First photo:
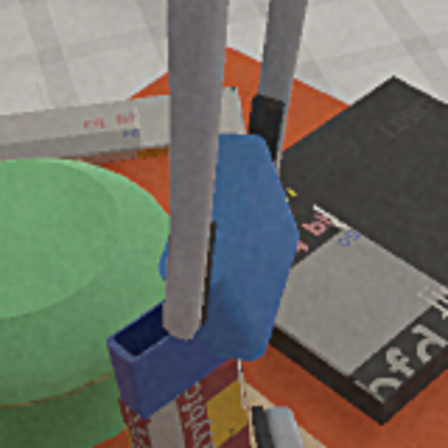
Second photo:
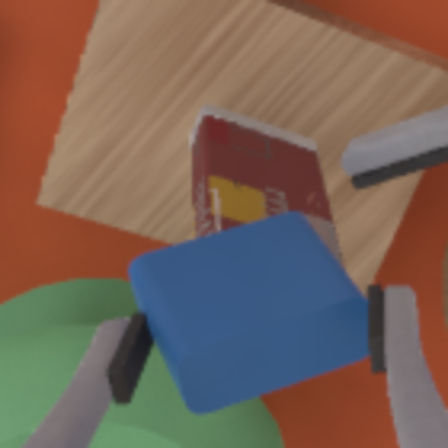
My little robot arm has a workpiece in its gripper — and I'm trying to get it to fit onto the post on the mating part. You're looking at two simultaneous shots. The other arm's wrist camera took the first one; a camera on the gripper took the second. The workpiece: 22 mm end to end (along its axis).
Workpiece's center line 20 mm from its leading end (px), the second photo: x=275, y=347

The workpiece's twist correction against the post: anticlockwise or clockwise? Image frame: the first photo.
The twist correction is clockwise.
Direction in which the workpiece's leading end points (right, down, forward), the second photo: [-0.48, -0.54, 0.69]
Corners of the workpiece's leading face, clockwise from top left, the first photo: x=245, y=222, x=303, y=228, x=262, y=364, x=202, y=355
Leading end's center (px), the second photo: x=223, y=261

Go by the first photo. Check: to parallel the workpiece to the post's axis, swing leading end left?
Yes

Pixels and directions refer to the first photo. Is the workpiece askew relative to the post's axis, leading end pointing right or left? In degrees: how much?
Right, 12°
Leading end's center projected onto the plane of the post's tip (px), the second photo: x=222, y=249
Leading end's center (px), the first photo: x=253, y=290
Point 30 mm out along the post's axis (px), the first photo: x=140, y=158
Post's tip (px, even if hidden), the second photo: x=277, y=320
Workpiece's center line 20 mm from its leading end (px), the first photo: x=216, y=213
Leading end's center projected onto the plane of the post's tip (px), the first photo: x=255, y=306

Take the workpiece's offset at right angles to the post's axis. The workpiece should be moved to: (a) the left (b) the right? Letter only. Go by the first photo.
a
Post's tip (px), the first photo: x=169, y=316

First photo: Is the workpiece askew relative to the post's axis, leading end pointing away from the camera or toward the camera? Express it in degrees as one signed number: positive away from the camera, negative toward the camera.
+11

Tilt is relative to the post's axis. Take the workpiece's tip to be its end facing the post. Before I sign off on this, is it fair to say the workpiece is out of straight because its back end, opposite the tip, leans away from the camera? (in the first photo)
No

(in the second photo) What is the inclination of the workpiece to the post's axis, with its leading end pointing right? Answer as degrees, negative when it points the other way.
-16

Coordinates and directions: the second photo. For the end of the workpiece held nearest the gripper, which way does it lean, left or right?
right

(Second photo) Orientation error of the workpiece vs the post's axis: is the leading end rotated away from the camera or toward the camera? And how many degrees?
Toward, 6°

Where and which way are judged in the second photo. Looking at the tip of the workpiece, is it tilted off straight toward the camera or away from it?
Toward
